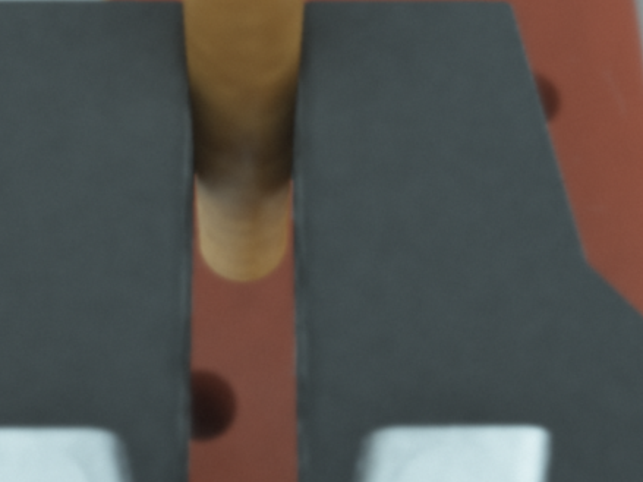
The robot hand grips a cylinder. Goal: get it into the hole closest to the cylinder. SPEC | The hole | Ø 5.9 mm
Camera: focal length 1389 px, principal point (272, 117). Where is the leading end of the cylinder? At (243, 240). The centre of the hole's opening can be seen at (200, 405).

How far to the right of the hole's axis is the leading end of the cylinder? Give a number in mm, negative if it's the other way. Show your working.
Tip at (243, 240), hole at (200, 405)
Gap along the axis ≈ 33.8 mm
Pushed straight in, it lands at (197, 413)
Its miss has a component of 1.4 px left
Scale that way ≈ 12.56 px/mm
Offset = 1.4 / 12.56 = 0.1 mm
Answer: -0.1
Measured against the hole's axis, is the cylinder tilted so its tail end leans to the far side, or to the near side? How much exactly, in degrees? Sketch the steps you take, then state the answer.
If it were straight, the cylinder would be seen about 25° from end-on
It's seen about 24° from end-on
Its tail end leans 25 - 24 = 1° to the near side, so its tip points to the far side
Answer: Near side, 1°
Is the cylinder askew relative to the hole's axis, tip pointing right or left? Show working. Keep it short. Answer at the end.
Tip at (243, 240)
20 mm back along its center line: (243, 64)
If it were straight, that would be at (290, 63)
The difference has a component of 45.2 px left
At about 21.81 px/mm, that's 45.2 / 21.81 = 2.1 mm
Its tail end leans asin(2.1 / 20) = 6° that way, so its tip points right
Answer: Right
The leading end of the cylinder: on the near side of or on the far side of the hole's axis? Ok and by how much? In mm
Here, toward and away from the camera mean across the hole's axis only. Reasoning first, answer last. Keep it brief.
Tip at (243, 240), hole at (200, 405)
Gap along the axis ≈ 33.8 mm
Pushed straight in, it lands at (197, 413)
Its miss has a component of 8.5 px to the near side
Scale that way ≈ 12.25 px/mm
Offset = 8.5 / 12.25 = 0.7 mm
Answer: Near side, 0.7 mm
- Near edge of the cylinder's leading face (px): (232, 280)
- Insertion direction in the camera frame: [-0.13, 0.48, 0.87]
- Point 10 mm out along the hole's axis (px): (211, 363)
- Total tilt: 6°
